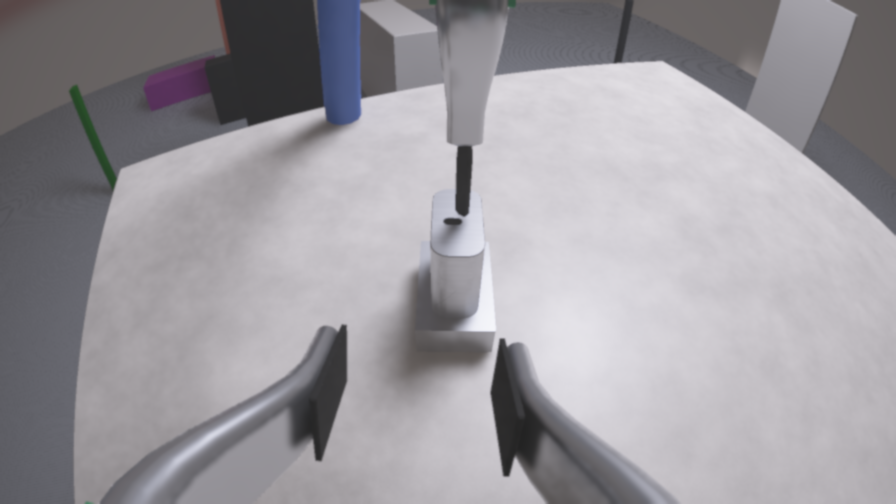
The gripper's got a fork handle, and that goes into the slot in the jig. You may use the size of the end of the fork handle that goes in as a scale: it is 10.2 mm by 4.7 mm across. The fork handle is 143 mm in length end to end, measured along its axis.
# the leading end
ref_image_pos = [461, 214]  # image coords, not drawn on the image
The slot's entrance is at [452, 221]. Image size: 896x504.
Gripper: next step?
Tilt the fork handle's back end 14° to the far side, pivoting on its leading end. Turn it 30° counterclockwise, as seen from its back end. Move the fork handle 5.9 mm left and 4.6 mm to the near side. Then guide it straight in.

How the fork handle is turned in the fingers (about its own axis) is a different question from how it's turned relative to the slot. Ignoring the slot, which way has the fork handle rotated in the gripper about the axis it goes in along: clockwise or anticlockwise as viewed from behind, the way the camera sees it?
clockwise

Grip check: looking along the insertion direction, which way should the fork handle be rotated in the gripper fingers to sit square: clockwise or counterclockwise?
Counterclockwise
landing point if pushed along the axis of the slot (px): [461, 217]
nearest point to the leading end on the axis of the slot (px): [452, 218]
